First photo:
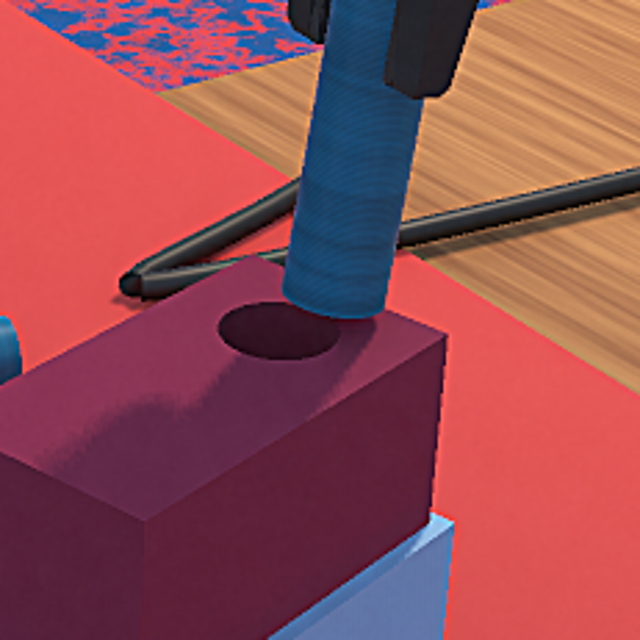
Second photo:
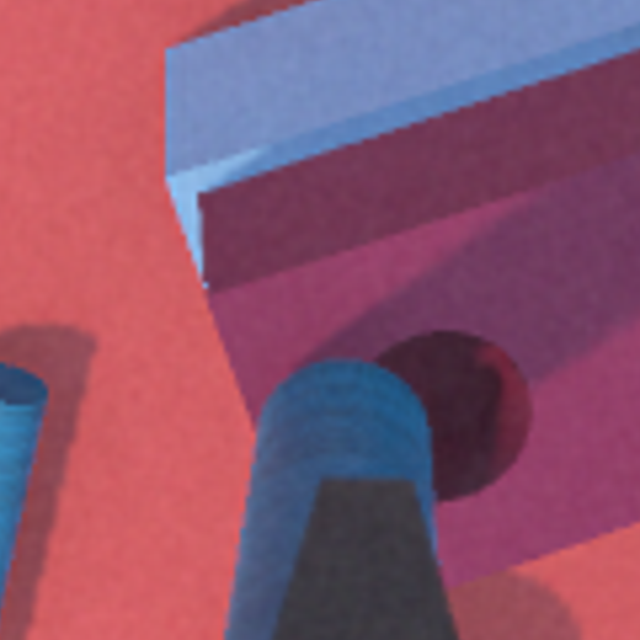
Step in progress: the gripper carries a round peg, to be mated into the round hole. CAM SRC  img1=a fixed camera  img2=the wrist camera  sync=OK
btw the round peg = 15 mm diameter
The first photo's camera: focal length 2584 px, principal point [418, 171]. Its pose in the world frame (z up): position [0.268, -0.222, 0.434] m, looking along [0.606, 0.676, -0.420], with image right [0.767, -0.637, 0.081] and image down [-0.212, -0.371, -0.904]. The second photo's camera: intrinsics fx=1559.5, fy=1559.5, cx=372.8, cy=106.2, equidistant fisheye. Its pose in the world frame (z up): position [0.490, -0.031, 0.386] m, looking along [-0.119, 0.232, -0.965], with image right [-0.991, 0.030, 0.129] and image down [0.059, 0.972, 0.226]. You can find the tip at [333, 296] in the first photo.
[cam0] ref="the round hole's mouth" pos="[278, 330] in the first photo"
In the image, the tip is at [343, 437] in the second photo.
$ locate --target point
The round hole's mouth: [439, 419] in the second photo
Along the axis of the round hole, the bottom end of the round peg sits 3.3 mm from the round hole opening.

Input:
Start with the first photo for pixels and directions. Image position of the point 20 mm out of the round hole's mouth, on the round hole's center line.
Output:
[287, 203]

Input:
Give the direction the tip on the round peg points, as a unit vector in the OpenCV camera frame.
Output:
[-0.18, 0.92, 0.34]

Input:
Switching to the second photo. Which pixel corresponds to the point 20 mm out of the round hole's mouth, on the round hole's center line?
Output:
[482, 523]

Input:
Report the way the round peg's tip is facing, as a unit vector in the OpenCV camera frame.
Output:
[0.00, -0.23, 0.97]

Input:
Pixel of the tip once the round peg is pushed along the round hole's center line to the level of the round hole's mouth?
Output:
[339, 422]

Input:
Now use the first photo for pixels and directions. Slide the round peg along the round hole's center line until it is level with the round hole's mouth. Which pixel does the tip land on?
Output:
[331, 316]

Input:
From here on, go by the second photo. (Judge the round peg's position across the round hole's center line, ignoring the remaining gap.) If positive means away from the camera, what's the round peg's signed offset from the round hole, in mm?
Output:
-2.9 mm

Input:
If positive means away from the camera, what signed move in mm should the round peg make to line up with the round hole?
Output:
+2.9 mm

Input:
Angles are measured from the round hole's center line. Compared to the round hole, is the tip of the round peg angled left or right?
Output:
Right.
